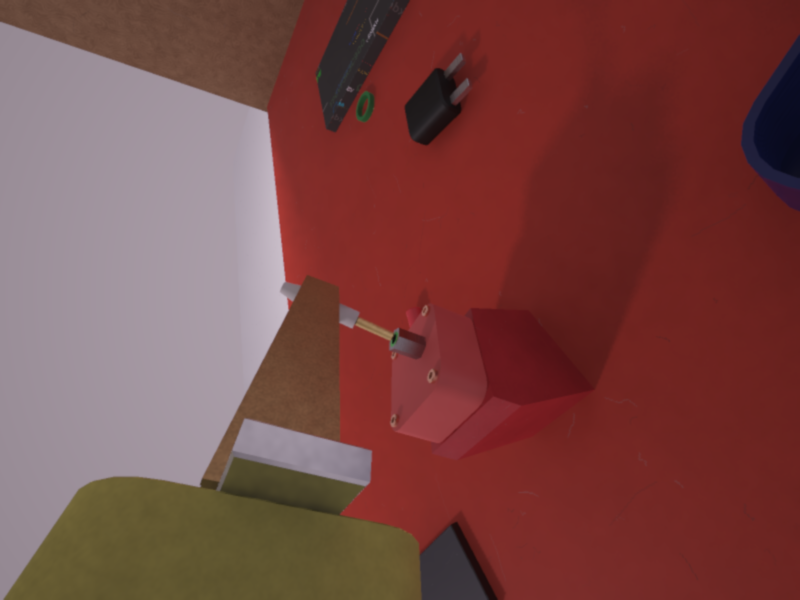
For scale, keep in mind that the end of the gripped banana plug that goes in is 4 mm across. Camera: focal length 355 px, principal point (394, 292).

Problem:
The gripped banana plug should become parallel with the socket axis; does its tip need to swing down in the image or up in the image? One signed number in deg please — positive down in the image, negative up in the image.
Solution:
-5
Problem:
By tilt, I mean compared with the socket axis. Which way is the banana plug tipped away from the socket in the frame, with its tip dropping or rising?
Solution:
dropping
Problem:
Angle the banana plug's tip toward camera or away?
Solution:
away
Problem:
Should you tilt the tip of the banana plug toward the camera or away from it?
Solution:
away
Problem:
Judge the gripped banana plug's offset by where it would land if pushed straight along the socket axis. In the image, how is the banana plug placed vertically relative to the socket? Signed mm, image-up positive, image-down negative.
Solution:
+0.7 mm
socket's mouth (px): (394, 339)
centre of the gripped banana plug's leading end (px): (392, 337)
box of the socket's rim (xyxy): [391, 334, 396, 344]
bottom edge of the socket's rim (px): (392, 344)
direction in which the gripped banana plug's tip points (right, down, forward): [0.90, 0.42, 0.12]
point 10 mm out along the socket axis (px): (373, 331)
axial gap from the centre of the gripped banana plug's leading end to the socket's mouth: 0.4 mm
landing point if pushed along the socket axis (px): (393, 337)
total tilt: 9°
